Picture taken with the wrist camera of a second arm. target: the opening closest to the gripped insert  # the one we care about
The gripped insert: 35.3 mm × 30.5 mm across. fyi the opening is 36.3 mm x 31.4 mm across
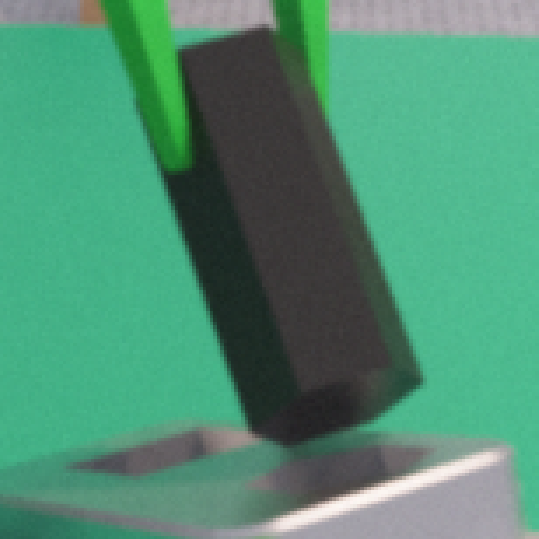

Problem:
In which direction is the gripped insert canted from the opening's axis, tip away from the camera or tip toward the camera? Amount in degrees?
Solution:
Toward, 26°
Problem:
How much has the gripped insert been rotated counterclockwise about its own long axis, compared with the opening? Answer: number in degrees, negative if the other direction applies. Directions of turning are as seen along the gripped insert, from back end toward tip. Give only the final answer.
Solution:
9
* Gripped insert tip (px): (338, 408)
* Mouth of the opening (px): (339, 467)
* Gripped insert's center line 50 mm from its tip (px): (255, 177)
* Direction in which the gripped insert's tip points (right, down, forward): [0.31, 0.92, -0.23]
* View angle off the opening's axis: 79°
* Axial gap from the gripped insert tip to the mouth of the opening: 7.8 mm
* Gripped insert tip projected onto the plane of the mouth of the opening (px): (345, 448)
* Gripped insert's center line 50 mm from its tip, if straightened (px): (290, 141)
